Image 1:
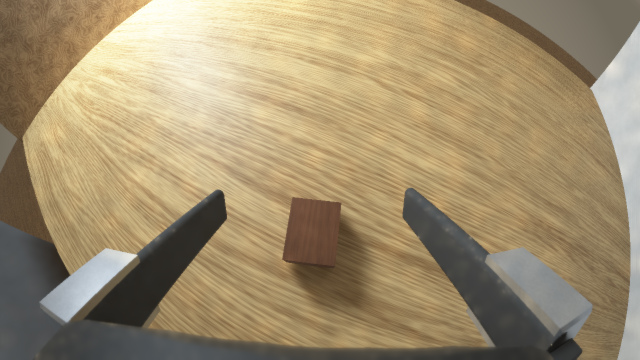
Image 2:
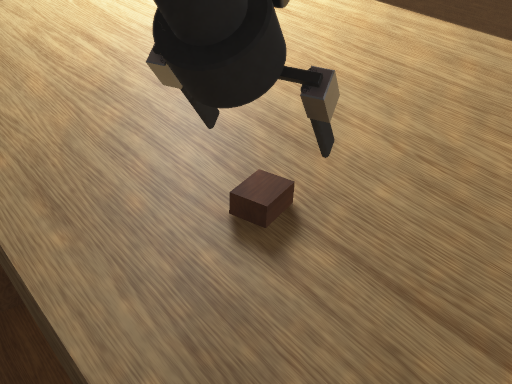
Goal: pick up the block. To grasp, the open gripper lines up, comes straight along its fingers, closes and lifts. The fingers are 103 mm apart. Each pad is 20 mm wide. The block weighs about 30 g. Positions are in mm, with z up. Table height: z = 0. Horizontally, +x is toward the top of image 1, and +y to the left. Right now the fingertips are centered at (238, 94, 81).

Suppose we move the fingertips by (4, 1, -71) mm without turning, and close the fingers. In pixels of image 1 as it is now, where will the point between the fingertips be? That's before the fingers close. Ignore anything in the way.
(315, 228)

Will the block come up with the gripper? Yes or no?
Yes

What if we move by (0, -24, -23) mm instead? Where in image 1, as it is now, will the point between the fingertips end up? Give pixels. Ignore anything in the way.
(351, 217)

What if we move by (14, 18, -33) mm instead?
(290, 202)

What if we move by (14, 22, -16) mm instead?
(280, 193)

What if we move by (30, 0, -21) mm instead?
(315, 174)

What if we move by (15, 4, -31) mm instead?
(309, 199)

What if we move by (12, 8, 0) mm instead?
(299, 186)

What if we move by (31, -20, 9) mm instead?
(349, 150)
